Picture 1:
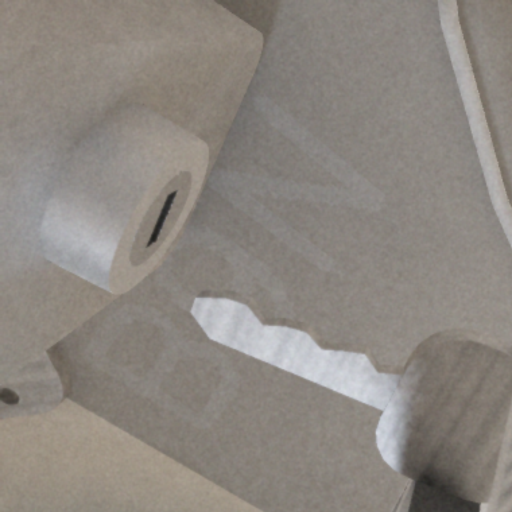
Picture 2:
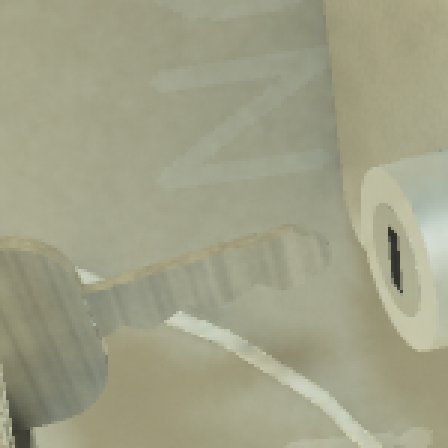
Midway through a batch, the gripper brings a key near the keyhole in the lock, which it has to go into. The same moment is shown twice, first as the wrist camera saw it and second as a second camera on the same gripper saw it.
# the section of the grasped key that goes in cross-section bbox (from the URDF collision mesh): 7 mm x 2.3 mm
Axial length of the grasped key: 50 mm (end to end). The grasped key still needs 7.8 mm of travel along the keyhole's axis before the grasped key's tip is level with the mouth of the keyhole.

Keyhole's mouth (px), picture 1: (161, 218)
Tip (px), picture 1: (196, 300)
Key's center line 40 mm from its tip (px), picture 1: (489, 427)
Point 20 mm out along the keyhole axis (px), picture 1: (317, 305)
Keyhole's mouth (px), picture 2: (395, 259)
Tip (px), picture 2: (327, 247)
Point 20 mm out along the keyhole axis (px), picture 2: (214, 303)
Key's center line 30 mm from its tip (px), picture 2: (57, 325)
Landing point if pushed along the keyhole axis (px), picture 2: (405, 228)
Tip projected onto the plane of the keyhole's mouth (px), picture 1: (131, 266)
